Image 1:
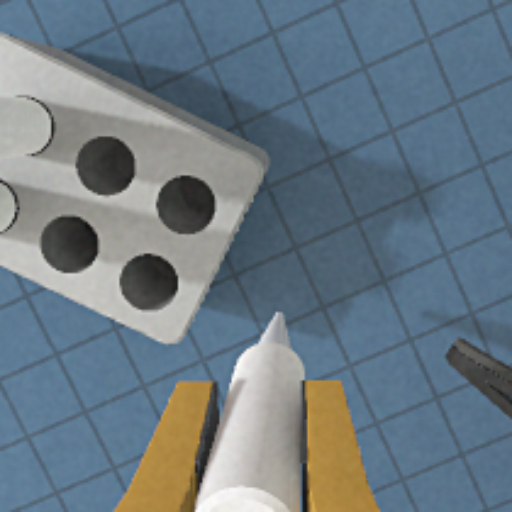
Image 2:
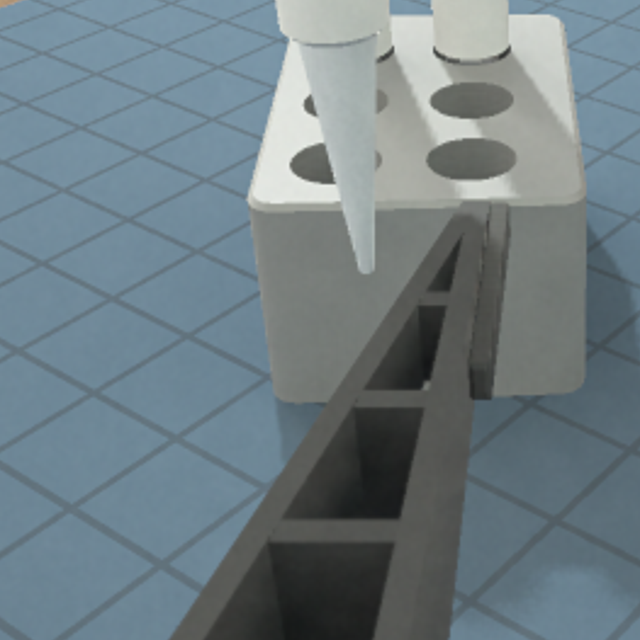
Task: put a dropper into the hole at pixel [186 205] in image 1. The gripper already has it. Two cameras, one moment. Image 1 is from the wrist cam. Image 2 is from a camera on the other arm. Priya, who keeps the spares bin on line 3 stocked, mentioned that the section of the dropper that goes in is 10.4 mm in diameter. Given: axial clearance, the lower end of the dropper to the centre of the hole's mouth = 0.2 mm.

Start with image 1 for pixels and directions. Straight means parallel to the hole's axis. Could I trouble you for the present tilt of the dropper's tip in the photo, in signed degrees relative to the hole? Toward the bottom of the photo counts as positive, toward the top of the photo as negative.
-2°

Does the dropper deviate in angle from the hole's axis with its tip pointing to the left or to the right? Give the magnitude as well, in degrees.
Right, 1 degree

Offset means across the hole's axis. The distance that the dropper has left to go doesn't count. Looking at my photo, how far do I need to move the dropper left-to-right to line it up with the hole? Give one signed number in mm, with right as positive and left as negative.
-23.0 mm

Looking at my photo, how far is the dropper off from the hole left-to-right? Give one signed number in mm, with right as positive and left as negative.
+23.0 mm

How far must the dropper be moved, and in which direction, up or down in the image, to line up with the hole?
27.9 mm up

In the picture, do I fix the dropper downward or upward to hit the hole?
Fix it upward in the picture.
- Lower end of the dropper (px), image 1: (279, 315)
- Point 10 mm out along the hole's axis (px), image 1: (179, 210)
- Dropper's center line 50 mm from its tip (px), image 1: (265, 403)
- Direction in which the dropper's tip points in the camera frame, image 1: [0.03, -0.14, 0.99]
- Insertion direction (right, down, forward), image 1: [0.01, -0.12, 0.99]
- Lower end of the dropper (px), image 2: (367, 269)
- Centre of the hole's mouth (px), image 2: (471, 158)
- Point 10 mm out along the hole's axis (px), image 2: (469, 103)
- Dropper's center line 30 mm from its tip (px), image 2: (342, 77)
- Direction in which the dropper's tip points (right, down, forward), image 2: [0.02, 0.85, 0.53]
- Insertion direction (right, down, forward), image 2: [-0.02, 0.84, 0.54]
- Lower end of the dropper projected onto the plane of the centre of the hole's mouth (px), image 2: (367, 271)
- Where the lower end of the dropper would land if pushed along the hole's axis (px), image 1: (279, 315)

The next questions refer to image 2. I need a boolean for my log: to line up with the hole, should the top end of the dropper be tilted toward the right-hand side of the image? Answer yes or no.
yes

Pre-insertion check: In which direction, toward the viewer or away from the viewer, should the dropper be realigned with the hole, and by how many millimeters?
Away from the viewer, 32.0 mm
